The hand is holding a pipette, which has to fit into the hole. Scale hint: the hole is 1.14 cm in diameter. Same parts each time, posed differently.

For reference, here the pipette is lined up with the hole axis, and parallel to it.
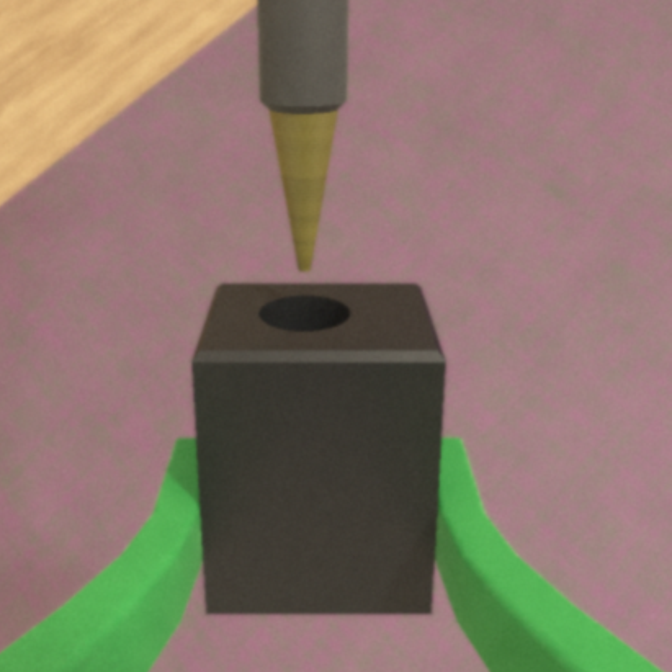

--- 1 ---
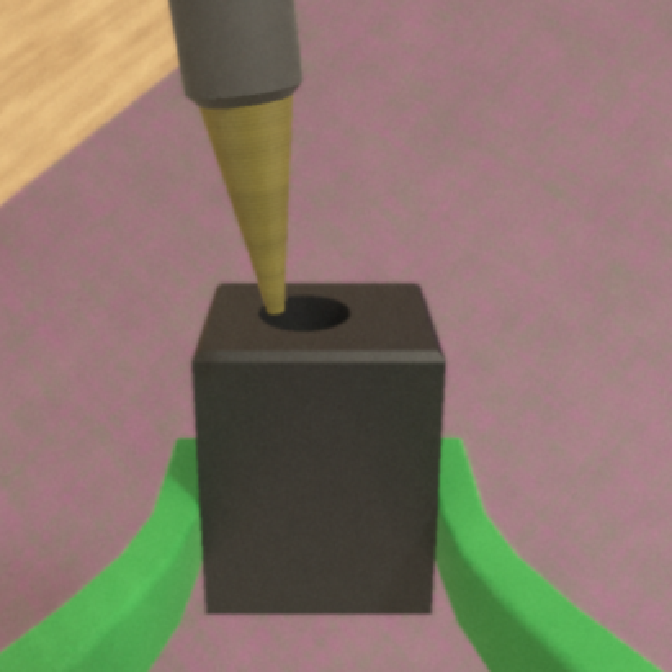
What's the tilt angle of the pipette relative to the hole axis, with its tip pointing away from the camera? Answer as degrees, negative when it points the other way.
1
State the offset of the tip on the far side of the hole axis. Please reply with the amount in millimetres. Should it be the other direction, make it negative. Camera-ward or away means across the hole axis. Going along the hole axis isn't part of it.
-22.7
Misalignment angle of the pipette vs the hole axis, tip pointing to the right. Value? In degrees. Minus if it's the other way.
6
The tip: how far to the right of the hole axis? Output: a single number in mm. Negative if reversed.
-3.0
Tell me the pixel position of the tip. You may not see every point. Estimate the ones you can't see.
(275, 309)

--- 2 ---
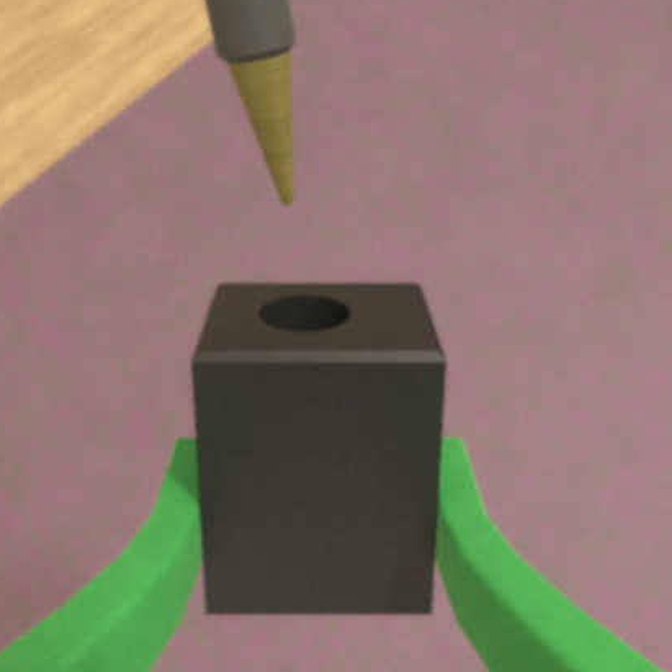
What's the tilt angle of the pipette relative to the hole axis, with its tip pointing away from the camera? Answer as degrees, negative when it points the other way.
3
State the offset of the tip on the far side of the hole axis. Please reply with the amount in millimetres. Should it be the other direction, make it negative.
11.3
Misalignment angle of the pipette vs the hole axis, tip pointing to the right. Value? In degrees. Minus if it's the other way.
10
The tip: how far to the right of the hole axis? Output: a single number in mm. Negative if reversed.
-2.0
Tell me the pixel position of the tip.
(288, 203)

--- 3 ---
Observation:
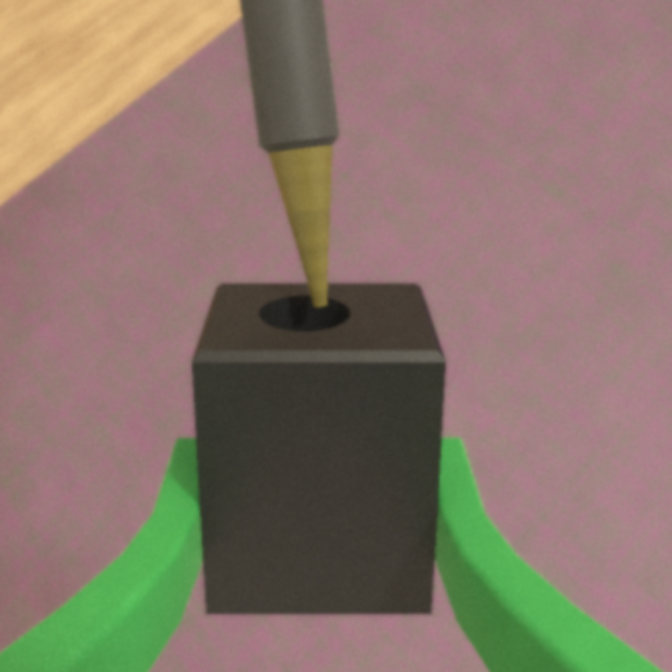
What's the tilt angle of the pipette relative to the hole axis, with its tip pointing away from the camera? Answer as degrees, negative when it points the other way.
-12
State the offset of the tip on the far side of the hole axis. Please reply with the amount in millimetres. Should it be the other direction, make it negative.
1.6
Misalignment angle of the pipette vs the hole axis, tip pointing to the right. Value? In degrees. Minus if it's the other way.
7
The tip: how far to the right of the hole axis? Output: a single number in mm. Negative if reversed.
2.0
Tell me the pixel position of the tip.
(320, 305)

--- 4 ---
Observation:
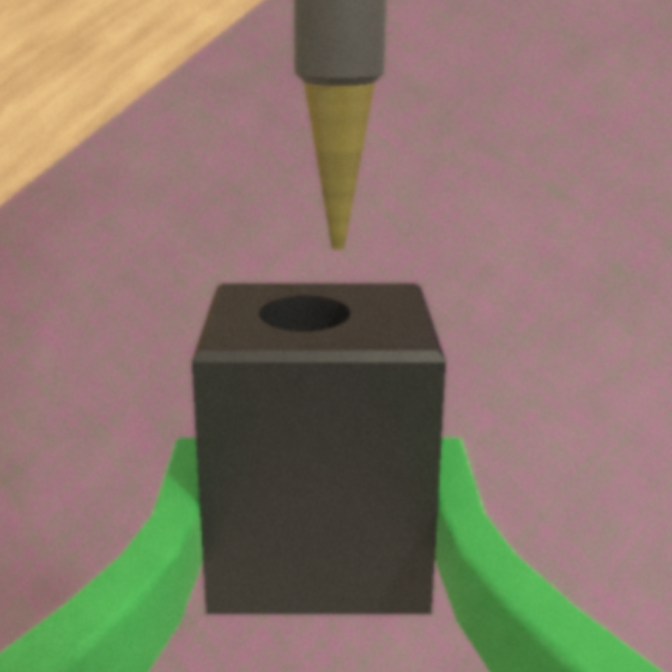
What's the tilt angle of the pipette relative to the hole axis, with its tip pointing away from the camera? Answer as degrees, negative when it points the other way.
0
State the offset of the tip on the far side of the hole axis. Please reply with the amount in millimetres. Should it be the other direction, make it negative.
-1.0
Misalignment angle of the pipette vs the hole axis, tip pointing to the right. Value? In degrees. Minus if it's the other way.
0
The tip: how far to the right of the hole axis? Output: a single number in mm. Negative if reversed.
4.0
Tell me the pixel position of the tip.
(337, 248)
